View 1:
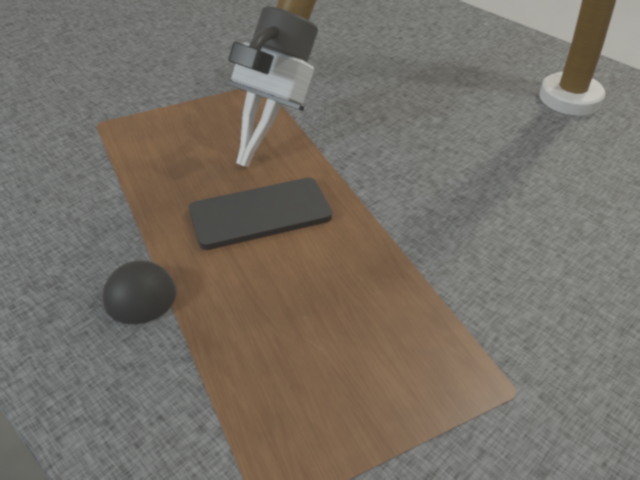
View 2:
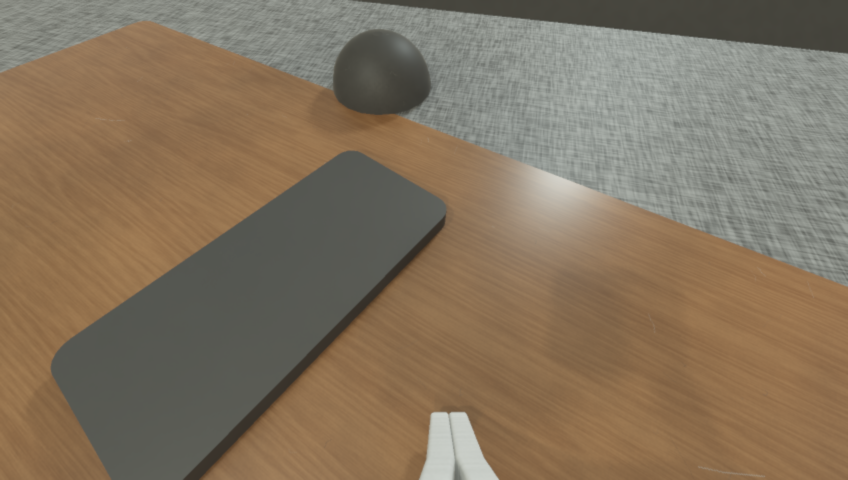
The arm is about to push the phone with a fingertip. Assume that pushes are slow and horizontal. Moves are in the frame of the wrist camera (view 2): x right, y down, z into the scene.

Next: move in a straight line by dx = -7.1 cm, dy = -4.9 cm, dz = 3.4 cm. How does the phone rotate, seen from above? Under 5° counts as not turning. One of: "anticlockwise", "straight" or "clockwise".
straight
